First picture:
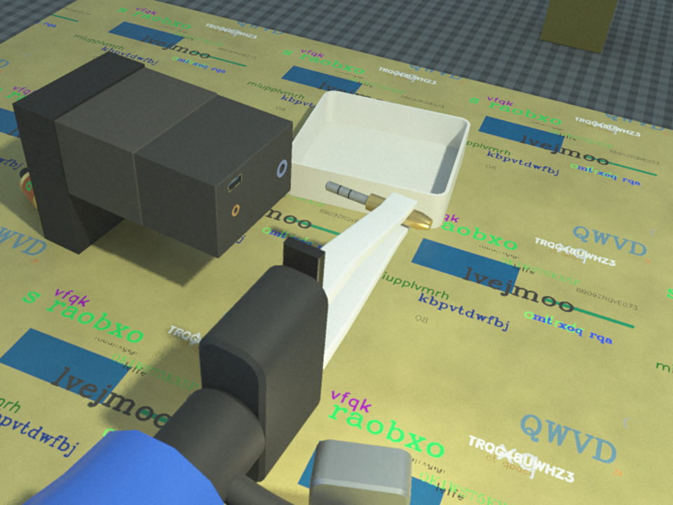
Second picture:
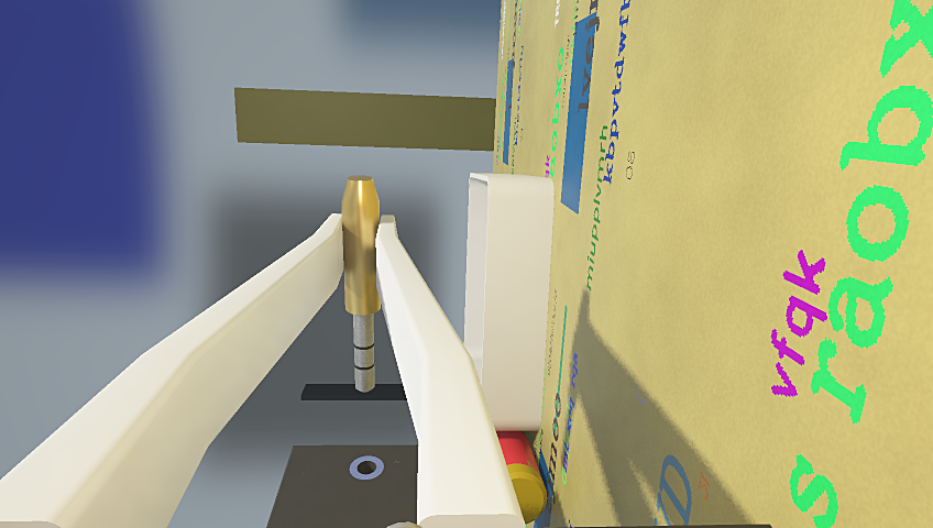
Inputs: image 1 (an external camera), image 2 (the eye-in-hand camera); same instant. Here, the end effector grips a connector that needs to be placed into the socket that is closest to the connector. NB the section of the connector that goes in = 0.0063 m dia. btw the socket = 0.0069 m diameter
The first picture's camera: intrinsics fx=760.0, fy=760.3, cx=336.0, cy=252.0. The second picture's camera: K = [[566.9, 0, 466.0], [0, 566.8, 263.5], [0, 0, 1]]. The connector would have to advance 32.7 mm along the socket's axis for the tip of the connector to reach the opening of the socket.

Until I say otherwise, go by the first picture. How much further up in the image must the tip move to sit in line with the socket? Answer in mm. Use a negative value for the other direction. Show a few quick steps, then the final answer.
Tip at (326, 185), socket at (282, 168)
Gap along the axis ≈ 32.7 mm
Pushed straight in, it lands at (282, 168)
Its miss has a component of 0.7 px up in the image
Scale that way ≈ 1.57 px/mm
Offset = 0.7 / 1.57 = 0.4 mm
Answer: -0.4
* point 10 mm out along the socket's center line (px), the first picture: (295, 173)
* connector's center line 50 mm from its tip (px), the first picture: (398, 212)
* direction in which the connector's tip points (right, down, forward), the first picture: [-0.87, -0.36, 0.32]
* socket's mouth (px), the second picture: (366, 467)
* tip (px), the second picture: (365, 388)
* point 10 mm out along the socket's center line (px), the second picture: (366, 444)
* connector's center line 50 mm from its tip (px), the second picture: (361, 247)
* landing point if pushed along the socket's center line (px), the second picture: (366, 466)
